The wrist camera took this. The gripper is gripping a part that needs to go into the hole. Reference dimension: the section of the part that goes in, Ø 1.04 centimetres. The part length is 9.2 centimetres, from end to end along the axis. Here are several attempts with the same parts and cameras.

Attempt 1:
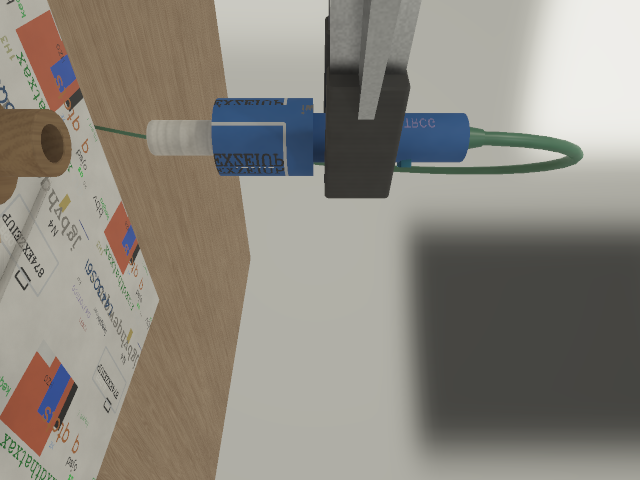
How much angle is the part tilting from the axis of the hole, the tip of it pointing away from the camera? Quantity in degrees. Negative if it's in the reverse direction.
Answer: 0

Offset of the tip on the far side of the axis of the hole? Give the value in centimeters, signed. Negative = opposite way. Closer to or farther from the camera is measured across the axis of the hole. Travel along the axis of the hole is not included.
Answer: -0.02

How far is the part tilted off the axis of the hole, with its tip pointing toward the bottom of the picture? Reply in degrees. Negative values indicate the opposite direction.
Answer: 0

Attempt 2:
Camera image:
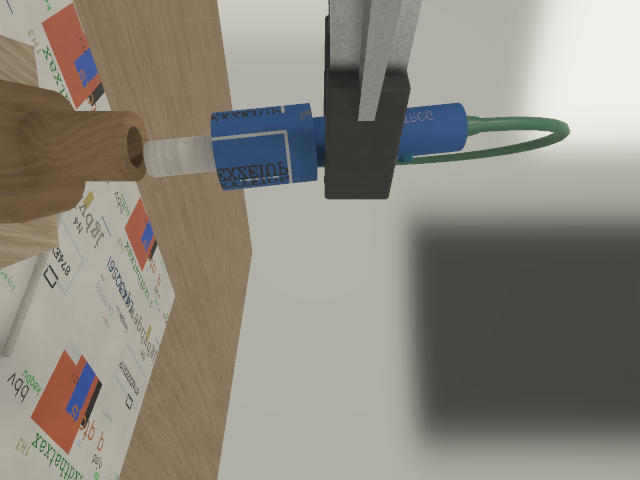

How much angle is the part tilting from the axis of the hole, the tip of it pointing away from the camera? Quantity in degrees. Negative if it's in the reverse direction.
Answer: -4

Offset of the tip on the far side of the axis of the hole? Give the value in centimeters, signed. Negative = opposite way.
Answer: 0.09

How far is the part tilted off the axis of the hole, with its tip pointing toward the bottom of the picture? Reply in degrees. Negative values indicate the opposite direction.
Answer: 6

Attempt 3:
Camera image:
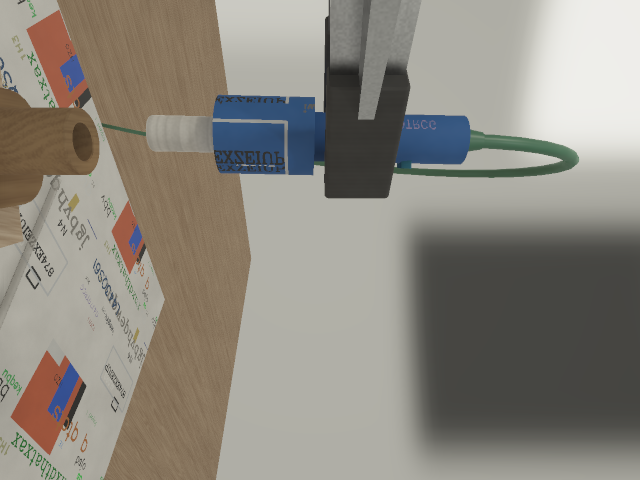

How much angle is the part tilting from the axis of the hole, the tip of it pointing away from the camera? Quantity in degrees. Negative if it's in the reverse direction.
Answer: -1

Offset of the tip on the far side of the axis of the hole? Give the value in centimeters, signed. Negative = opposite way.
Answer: -0.23

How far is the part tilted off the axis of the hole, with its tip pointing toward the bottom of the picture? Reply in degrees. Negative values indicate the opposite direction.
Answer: -1

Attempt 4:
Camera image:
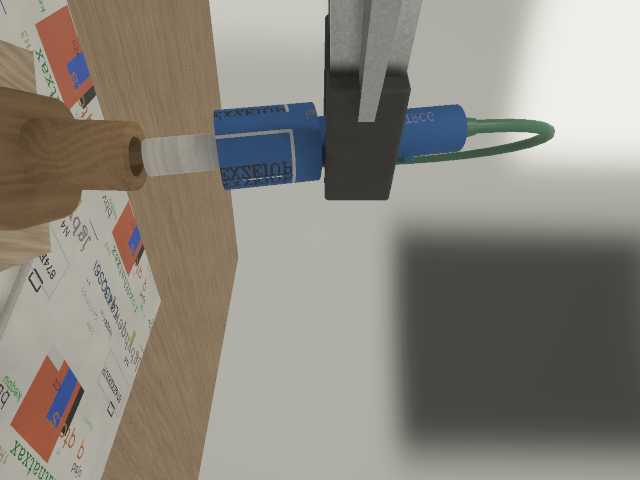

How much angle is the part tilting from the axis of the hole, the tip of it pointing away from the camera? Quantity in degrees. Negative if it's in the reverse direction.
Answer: -7

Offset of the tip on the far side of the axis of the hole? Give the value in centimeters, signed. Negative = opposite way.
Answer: -0.39

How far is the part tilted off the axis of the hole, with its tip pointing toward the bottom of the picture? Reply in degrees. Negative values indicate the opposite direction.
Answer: 7
